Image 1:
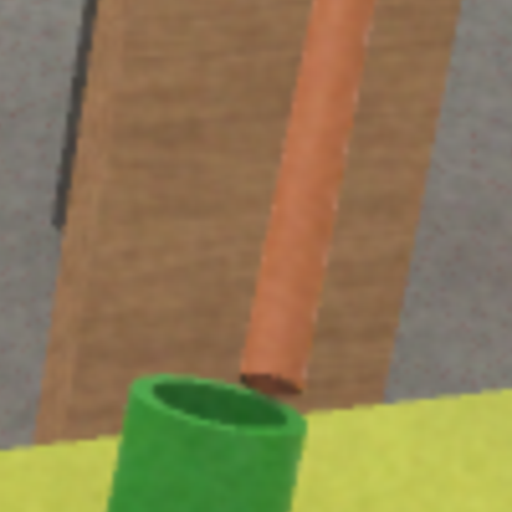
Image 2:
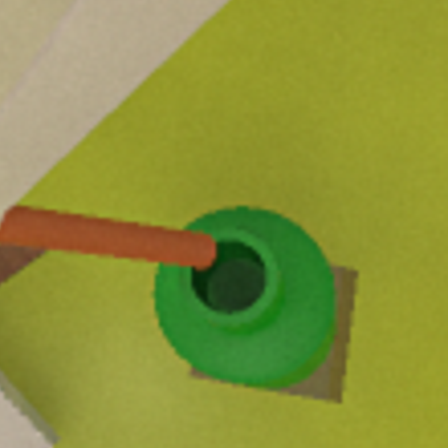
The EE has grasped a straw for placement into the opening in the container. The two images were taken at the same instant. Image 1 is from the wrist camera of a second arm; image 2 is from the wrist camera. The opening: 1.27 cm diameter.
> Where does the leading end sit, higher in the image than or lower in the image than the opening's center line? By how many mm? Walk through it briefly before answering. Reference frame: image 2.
Leading end at (202, 250), opening at (228, 276)
Gap along the axis ≈ 1.8 mm
Pushed straight in, it lands at (203, 251)
Its miss has a component of 25.5 px up in the image
Scale that way ≈ 5.82 px/mm
Offset = 25.5 / 5.82 = 4.4 mm
Answer: Higher, 4.4 mm
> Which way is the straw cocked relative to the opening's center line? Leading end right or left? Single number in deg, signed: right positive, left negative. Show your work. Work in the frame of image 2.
Leading end at (202, 250)
30 mm back along its center line: (77, 233)
If it were straight, that would be at (181, 226)
The difference has a component of 109.3 px left
At about 6.61 px/mm, that's 109.3 / 6.61 = 16.5 mm
Its rear end leans asin(16.5 / 30) = 33° that way, so its leading end points right
Answer: 33
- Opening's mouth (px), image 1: (218, 404)
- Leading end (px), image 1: (270, 385)
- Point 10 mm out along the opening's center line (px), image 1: (239, 302)
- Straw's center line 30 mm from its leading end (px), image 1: (323, 106)
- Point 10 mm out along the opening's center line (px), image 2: (223, 270)
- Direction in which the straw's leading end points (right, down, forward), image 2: [0.76, 0.14, 0.63]
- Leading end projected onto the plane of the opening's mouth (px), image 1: (266, 403)
